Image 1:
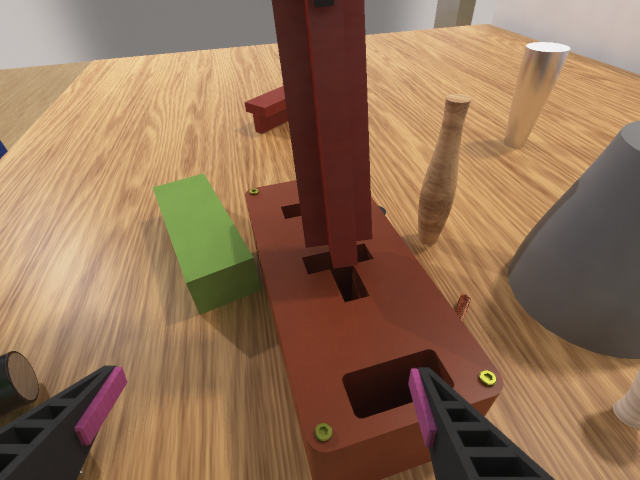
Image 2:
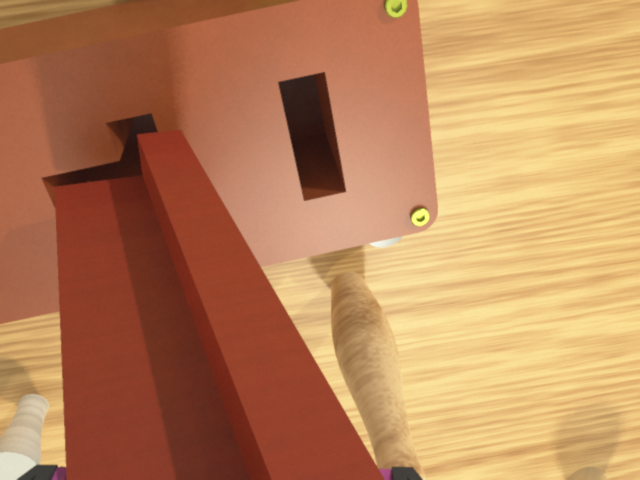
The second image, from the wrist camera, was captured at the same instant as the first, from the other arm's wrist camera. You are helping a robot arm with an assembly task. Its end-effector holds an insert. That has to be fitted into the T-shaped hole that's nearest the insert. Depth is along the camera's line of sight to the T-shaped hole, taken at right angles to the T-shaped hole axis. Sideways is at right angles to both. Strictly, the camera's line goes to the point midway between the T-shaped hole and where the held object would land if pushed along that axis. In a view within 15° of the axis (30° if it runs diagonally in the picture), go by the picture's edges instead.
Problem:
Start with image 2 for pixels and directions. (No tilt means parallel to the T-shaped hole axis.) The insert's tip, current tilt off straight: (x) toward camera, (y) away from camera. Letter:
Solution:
y
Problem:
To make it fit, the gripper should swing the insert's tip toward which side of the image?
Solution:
Right
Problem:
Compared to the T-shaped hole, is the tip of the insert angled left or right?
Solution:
Left.
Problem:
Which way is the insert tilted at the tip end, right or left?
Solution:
Left
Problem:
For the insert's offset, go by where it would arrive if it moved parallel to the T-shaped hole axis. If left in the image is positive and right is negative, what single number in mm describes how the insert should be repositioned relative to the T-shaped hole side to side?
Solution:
+4 mm
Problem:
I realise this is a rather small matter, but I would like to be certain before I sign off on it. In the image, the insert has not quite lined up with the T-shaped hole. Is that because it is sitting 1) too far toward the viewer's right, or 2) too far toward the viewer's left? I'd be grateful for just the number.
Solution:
1
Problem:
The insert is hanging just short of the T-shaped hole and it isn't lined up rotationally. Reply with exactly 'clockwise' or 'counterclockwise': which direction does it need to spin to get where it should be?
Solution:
counterclockwise
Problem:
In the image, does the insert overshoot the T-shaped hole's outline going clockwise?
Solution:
Yes.
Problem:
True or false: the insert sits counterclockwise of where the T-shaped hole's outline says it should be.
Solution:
False.
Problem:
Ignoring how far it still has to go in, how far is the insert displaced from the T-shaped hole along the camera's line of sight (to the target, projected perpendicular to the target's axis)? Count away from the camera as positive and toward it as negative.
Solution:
-3 mm
